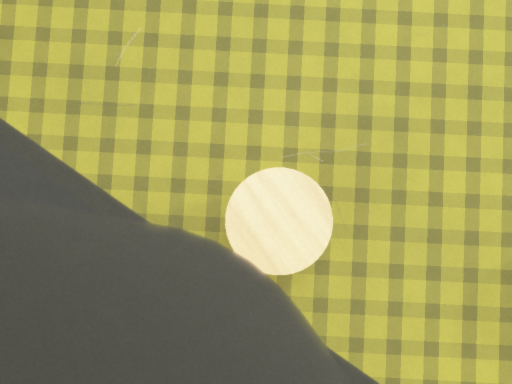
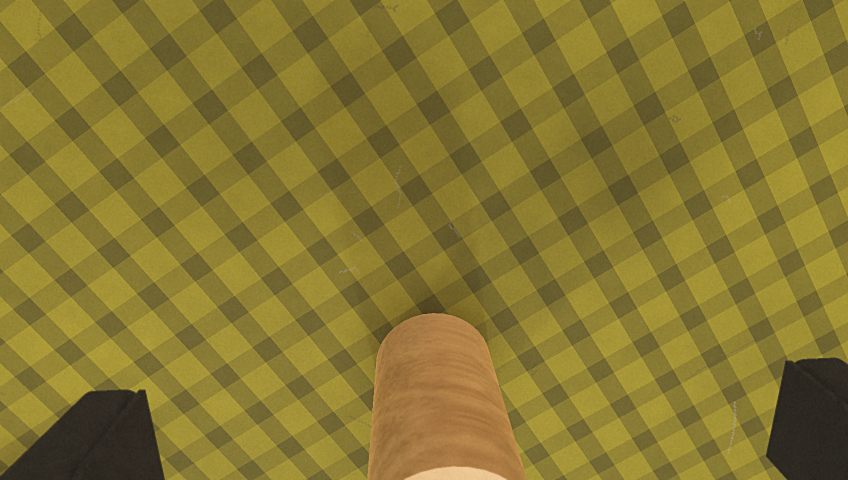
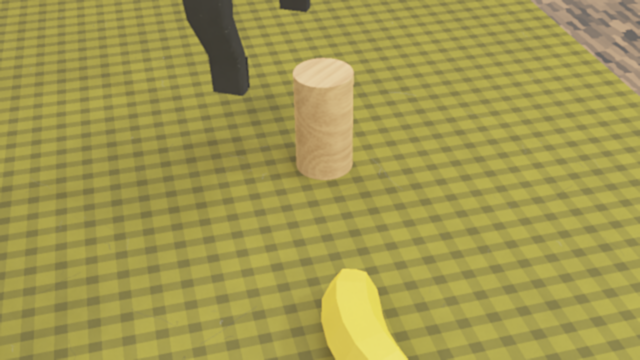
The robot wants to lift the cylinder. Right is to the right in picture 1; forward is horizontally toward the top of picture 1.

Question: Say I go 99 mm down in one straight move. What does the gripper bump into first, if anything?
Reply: The table
